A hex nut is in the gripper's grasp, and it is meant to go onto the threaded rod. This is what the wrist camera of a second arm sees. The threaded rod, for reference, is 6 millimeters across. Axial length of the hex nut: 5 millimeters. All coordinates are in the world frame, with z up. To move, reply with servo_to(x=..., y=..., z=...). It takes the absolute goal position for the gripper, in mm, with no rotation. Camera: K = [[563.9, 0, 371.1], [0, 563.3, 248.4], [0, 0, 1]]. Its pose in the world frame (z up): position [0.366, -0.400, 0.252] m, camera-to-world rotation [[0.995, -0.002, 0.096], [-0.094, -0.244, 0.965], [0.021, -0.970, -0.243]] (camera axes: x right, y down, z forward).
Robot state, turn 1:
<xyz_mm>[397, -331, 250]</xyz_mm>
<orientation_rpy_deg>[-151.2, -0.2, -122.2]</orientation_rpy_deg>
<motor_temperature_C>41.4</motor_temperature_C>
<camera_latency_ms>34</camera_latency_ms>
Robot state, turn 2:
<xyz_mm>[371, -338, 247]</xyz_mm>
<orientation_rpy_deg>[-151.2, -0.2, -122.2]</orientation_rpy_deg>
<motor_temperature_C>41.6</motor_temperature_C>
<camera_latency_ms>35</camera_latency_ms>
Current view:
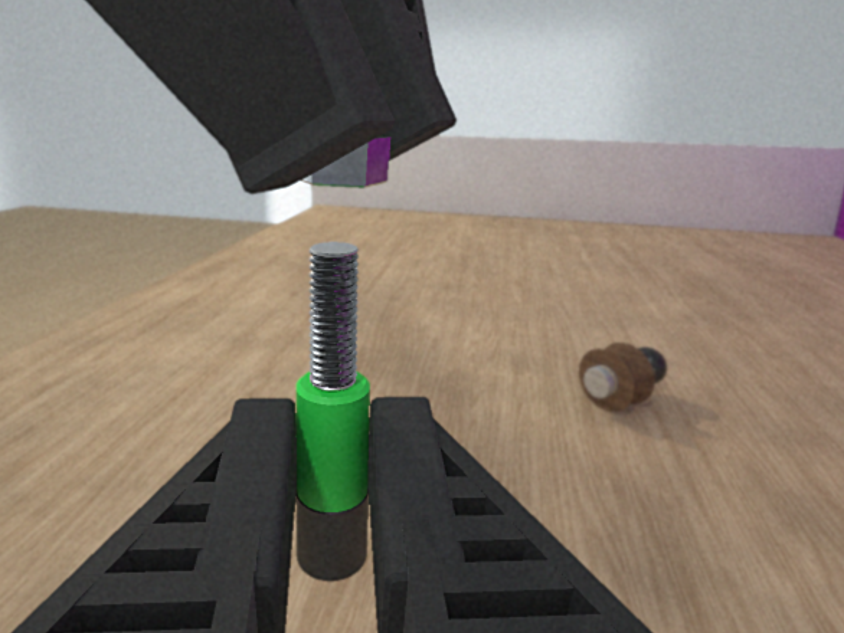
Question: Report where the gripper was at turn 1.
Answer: [397, -331, 250]
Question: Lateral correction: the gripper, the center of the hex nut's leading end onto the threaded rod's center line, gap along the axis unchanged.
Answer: servo_to(x=371, y=-337, z=247)
